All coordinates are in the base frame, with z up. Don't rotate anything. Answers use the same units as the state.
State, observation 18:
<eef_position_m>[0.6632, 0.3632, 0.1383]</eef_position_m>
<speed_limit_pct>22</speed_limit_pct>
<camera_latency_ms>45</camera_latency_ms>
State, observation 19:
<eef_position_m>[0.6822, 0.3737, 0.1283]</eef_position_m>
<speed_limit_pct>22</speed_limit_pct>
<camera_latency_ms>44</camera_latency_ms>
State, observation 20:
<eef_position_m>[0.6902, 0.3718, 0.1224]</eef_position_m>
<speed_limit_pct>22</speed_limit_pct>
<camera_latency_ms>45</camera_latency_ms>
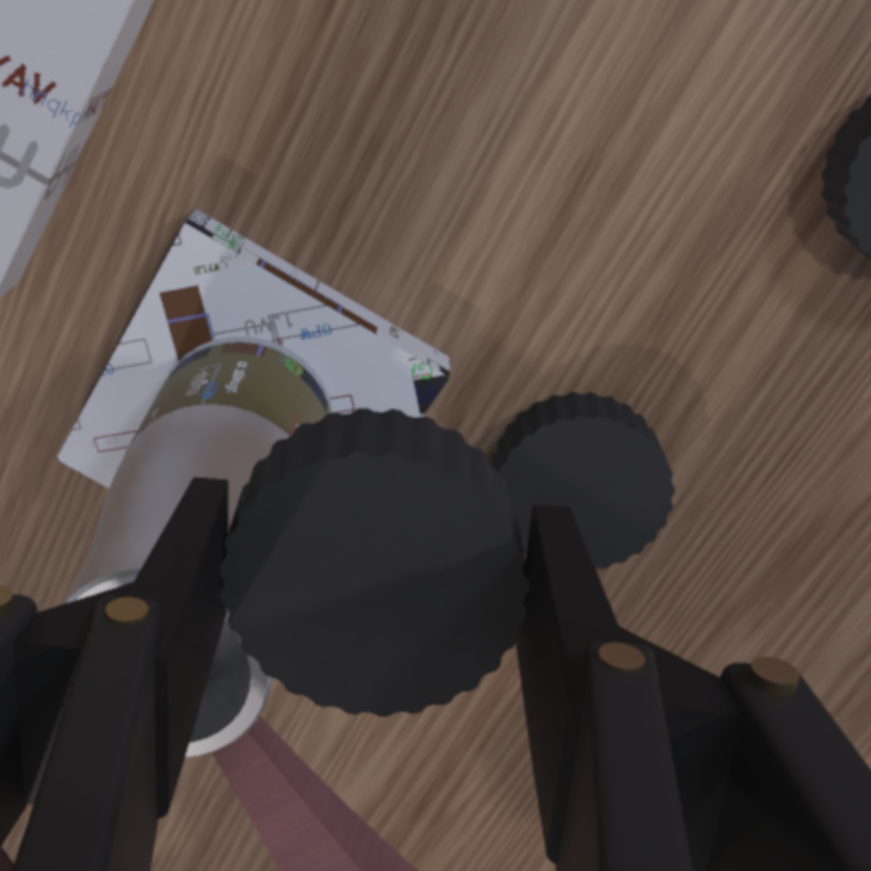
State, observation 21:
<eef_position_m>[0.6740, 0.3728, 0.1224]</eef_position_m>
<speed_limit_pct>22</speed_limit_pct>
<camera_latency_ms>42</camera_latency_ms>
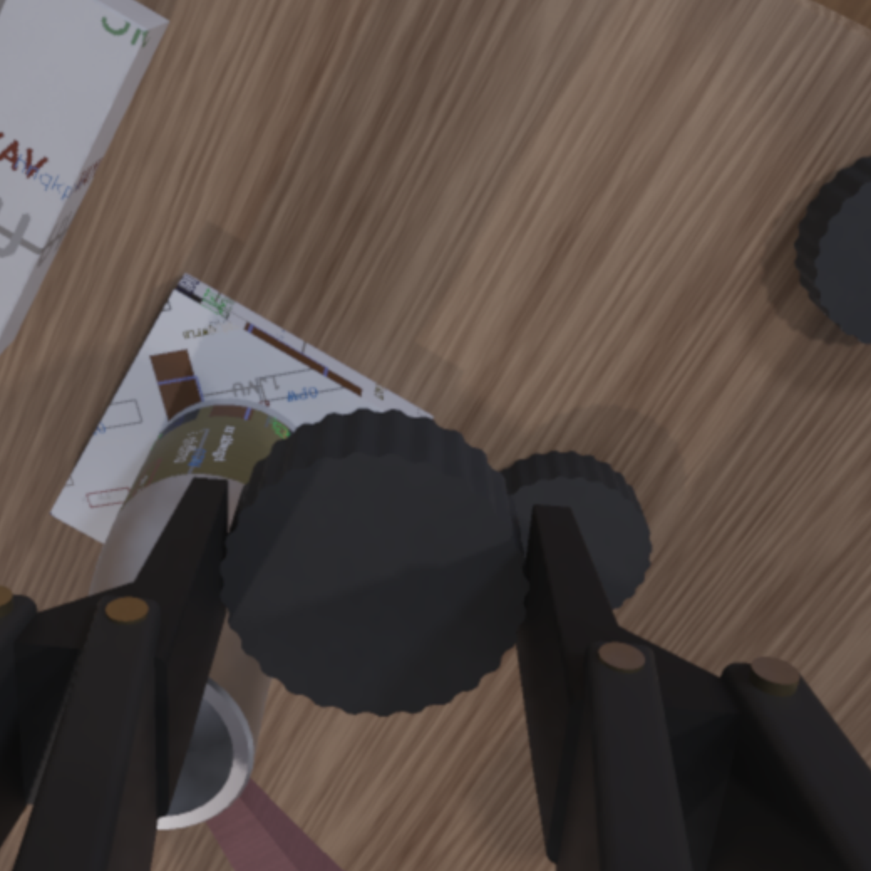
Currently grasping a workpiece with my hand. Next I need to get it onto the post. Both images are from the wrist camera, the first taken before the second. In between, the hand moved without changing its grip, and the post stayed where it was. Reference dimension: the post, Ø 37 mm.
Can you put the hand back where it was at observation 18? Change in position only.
[-0.0108, -0.0096, 0.0159]

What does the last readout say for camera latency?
42 ms
